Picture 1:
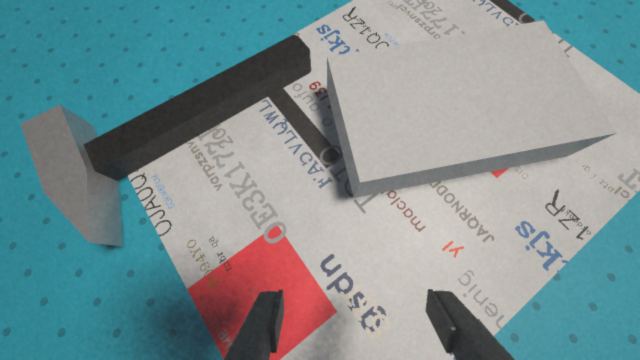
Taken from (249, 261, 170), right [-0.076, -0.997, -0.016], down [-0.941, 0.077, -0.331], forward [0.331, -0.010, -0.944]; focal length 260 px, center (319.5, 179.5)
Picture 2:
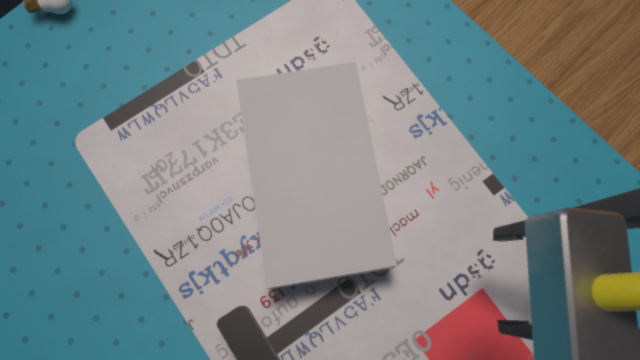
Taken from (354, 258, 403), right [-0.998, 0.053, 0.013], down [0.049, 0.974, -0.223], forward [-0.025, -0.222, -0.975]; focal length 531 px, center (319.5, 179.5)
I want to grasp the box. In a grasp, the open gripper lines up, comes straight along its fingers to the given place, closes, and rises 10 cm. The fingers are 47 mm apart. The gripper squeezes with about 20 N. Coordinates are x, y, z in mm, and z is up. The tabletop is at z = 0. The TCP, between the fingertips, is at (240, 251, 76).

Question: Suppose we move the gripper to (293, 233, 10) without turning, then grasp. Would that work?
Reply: No
